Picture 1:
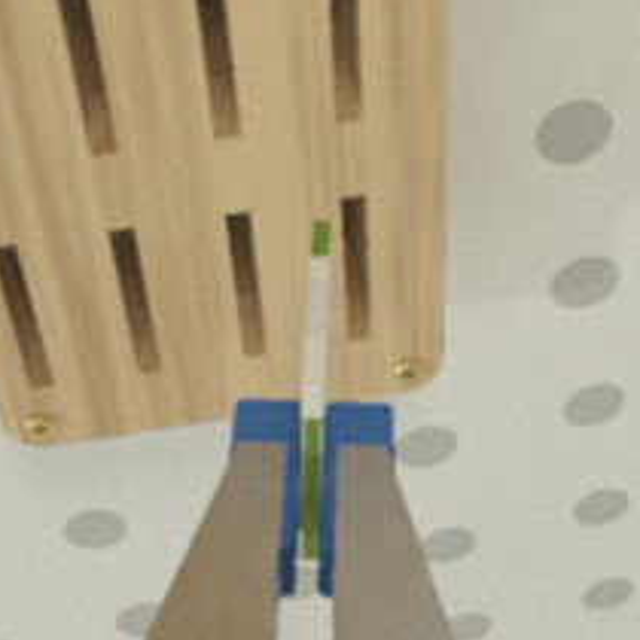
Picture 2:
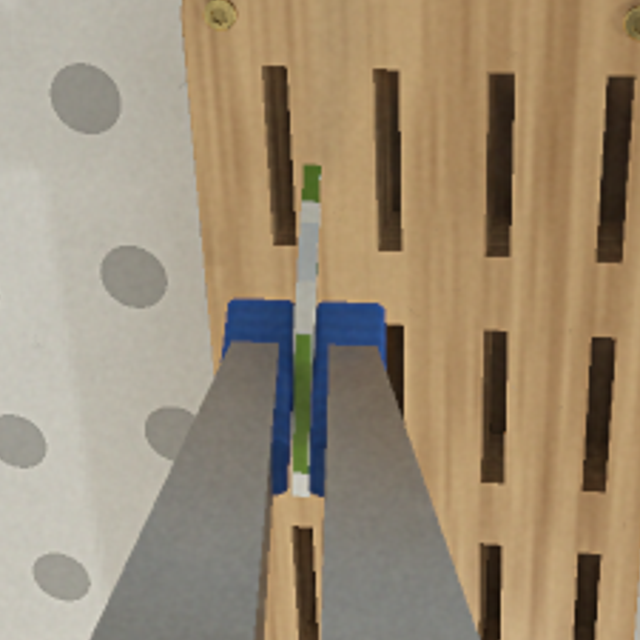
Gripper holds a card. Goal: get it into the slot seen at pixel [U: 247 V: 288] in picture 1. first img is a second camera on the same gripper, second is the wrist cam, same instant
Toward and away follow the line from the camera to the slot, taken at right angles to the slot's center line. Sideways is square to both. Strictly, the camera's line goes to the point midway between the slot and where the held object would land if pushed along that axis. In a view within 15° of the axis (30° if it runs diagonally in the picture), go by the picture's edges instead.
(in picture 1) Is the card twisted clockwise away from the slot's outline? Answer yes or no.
Yes
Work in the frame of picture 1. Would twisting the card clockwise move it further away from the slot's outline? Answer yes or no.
Yes
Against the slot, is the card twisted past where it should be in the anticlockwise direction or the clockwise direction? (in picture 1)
clockwise
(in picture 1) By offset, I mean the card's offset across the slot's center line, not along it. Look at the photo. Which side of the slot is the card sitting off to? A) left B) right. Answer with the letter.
B
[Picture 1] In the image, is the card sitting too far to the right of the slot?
Yes
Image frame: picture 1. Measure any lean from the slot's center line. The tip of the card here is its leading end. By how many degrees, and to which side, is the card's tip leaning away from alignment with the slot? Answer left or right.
9 degrees, right
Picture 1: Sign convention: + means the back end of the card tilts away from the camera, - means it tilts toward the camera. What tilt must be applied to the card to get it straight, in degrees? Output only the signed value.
+10
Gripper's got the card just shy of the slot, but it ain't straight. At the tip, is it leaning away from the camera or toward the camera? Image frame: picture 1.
Away
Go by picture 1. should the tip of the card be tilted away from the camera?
no
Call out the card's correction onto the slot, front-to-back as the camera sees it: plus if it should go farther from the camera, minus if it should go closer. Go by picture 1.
+6 mm
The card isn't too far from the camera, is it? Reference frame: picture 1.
No, it isn't.
